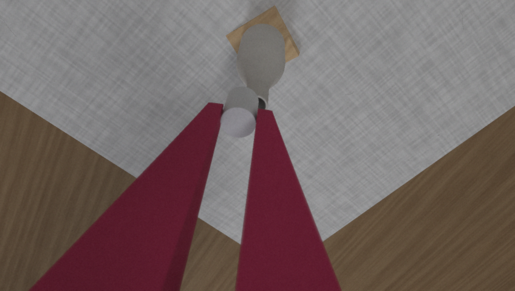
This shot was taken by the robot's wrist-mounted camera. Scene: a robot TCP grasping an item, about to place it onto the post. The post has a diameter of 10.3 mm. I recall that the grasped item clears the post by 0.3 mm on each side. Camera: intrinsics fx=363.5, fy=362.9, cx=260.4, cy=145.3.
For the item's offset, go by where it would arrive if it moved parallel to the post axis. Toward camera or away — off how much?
3.9 mm toward the camera.
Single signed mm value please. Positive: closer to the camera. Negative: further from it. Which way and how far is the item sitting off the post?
3.9
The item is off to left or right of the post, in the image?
Left
